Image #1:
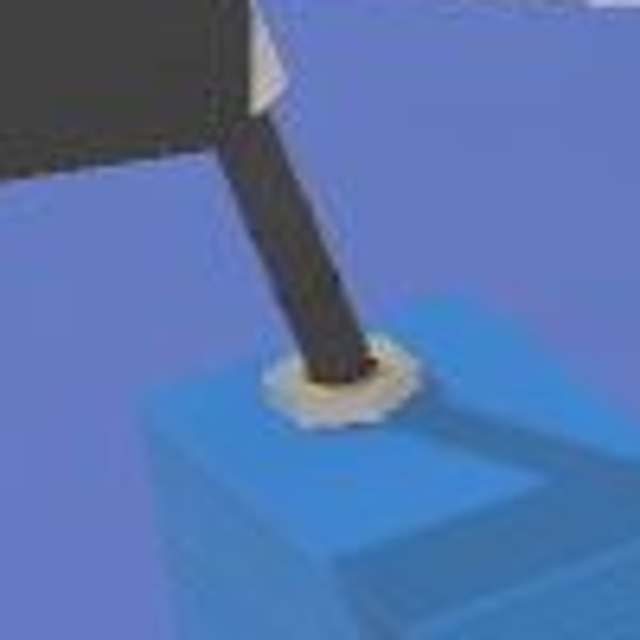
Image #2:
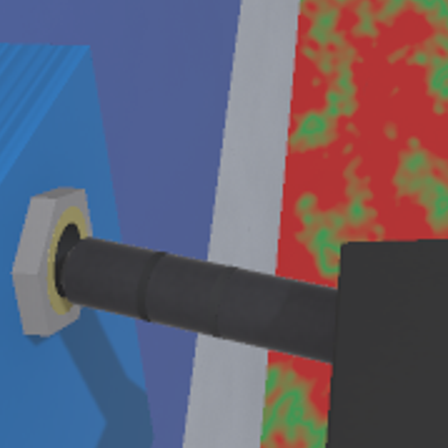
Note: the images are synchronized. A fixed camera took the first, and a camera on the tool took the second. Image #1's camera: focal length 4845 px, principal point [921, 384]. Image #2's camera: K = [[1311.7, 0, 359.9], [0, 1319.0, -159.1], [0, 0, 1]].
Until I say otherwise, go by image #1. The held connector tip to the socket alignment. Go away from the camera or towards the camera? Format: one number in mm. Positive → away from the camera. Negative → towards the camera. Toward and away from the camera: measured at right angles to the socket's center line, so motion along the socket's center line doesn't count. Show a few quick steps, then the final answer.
Image #1: leading end at [341, 366], socket at [340, 369]
Image #2: leading end at [74, 268], socket at [67, 259]
Let g be the gap along the axis, d the offset away from image #1's camera, and s the offset to the right in image #1
s ≈ 0.1 mm
In image #1 it looks 0.2 mm out along the axis: 0.9 g + 0.44 d = 0.2
In image #2 it looks 0.8 mm across the axis (down is positive): -0.95 d - 0.32 s = 0.8
Solving: g = 0.7 mm, d = -0.9 mm
Answer: 0.9

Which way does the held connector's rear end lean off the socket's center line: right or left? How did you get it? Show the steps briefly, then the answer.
Leading end at [341, 366]
20 mm back along its center line: [266, 189]
If it were straight, that would be at [311, 172]
The difference has a component of 47.5 px left
At about 11.08 px/mm, that's 47.5 / 11.08 = 4.3 mm
Its rear end leans asin(4.3 / 20) = 12° that way, so its leading end points right
Answer: Left

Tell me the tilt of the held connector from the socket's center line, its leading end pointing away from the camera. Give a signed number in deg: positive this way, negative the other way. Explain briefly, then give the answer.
If it were straight, the held connector would be seen about 64° from end-on
It's seen about 61° from end-on
Its rear end leans 64 - 61 = 3° towards the camera, so its leading end points away from the camera
Answer: 3

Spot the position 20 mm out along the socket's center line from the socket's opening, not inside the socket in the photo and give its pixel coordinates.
[310, 175]

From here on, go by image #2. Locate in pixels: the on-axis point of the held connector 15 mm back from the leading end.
[209, 298]

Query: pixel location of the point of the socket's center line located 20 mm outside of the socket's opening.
[266, 271]

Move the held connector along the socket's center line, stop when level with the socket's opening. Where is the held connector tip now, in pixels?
[68, 268]

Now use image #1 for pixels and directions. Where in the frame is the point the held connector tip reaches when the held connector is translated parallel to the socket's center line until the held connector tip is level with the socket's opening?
[342, 372]
